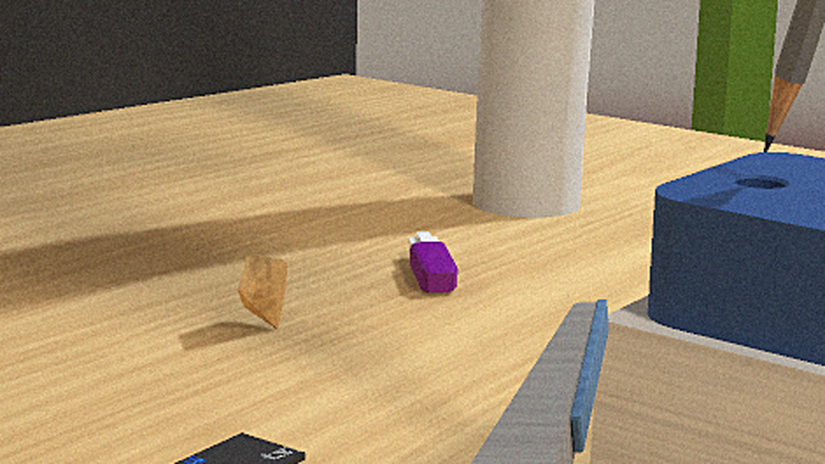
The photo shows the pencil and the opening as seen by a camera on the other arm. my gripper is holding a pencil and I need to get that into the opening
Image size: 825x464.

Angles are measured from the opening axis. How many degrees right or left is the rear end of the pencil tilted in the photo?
12.7° right.
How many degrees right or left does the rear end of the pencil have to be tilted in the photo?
12.7° left.
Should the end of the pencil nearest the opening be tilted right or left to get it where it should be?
right
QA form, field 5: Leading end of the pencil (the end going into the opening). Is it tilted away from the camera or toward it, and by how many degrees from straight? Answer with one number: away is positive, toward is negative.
7.8°
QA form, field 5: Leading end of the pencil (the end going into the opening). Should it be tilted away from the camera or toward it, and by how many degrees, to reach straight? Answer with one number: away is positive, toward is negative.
-7.8°
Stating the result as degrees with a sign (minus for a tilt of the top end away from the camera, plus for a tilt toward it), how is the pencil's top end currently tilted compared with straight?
+7.8°
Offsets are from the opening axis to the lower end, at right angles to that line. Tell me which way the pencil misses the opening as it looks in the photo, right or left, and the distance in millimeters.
Right, 1 millimeter
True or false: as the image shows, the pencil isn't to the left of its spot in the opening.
True
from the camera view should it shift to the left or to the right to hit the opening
to the left
